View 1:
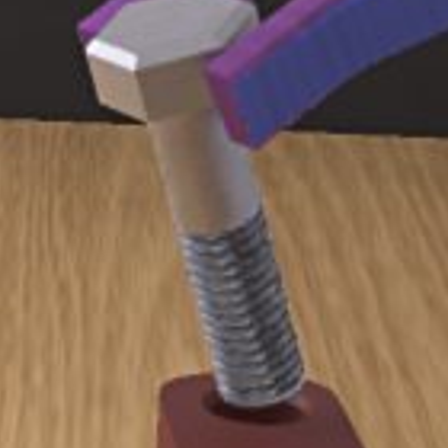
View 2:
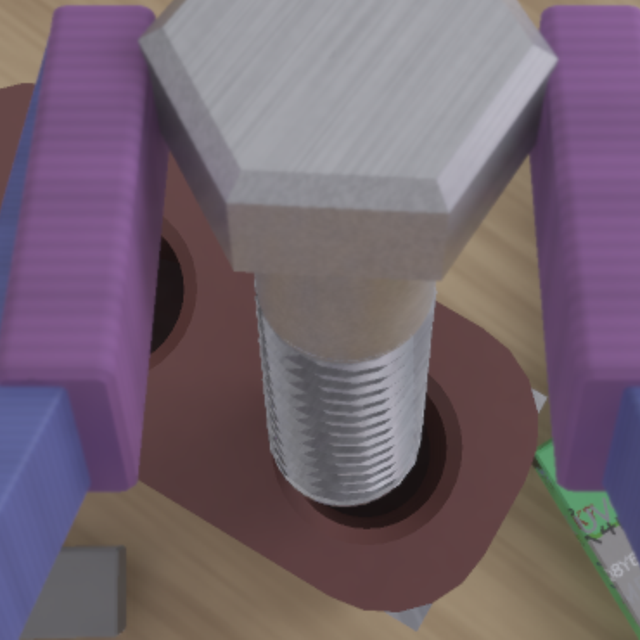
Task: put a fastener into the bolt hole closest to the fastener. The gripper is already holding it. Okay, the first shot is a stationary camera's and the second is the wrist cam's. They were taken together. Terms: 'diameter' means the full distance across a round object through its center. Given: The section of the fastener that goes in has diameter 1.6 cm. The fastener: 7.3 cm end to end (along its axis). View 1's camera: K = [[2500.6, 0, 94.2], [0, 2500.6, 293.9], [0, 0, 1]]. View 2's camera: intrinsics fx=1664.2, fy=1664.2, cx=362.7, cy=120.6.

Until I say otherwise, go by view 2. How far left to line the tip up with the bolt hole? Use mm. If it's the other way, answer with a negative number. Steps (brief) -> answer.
Tip at (344, 437), bolt hole at (367, 446)
Gap along the axis ≈ 4.7 mm
Pushed straight in, it lands at (344, 437)
Its miss has a component of 22.3 px left
Scale that way ≈ 9.32 px/mm
Offset = 22.3 / 9.32 = 2.4 mm
=> -2.4

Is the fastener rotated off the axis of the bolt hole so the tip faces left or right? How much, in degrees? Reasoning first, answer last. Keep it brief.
Tip at (344, 437)
50 mm back along its center line: (346, 200)
If it were straight, that would be at (339, 425)
The difference has a component of 5.5 px right
At about 12.97 px/mm, that's 5.5 / 12.97 = 0.4 mm
Its back end leans asin(0.4 / 50) = 0° that way
=> 0 degrees

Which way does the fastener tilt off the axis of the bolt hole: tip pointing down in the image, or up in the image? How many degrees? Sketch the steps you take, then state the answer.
Tip at (344, 437)
50 mm back along its center line: (346, 200)
If it were straight, that would be at (339, 425)
The difference has a component of 228.9 px up in the image
At about 13.0 px/mm, that's 228.9 / 13.0 = 17.6 mm
Its back end leans asin(17.6 / 50) = 21° that way, so its tip points down in the image
=> 21 degrees down

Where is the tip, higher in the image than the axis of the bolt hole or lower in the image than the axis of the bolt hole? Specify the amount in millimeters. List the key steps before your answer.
Tip at (344, 437), bolt hole at (367, 446)
Gap along the axis ≈ 4.7 mm
Pushed straight in, it lands at (344, 437)
Its miss has a component of 9.0 px up in the image
Scale that way ≈ 9.49 px/mm
Offset = 9.0 / 9.49 = 0.9 mm
=> 0.9 mm higher

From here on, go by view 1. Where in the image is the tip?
(263, 384)

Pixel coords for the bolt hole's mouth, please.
(257, 404)

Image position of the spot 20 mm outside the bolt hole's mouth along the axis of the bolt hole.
(265, 298)

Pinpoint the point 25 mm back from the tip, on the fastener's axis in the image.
(232, 265)

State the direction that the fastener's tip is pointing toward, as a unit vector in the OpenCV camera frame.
[0.25, 0.84, 0.48]

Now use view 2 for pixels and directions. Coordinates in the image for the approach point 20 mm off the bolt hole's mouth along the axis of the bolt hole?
(368, 444)

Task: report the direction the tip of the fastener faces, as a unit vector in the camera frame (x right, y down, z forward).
[-0.01, 0.53, 0.84]

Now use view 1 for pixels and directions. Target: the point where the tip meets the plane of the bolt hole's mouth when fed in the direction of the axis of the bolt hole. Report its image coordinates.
(262, 409)

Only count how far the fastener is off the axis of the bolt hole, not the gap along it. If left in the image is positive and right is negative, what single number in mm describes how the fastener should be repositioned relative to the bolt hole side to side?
+0.8 mm

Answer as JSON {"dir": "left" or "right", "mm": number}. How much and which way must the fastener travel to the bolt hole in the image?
{"dir": "left", "mm": 0.8}
